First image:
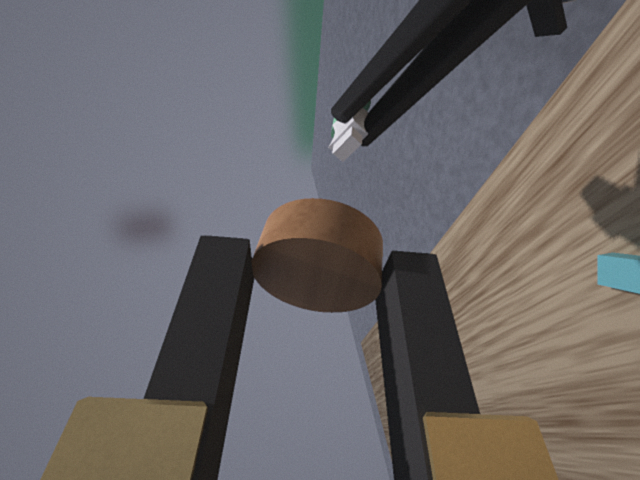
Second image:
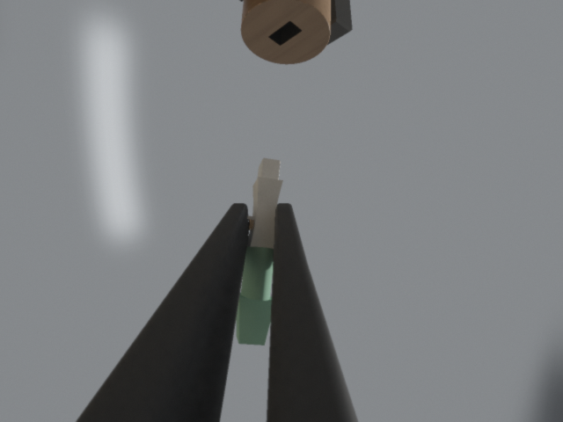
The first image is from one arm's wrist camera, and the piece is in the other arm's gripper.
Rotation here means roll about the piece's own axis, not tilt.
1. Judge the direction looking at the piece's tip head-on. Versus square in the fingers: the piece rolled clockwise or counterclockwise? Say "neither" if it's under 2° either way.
counterclockwise
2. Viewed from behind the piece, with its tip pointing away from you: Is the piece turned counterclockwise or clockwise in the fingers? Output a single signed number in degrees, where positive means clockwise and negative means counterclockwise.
11
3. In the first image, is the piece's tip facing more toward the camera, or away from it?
toward
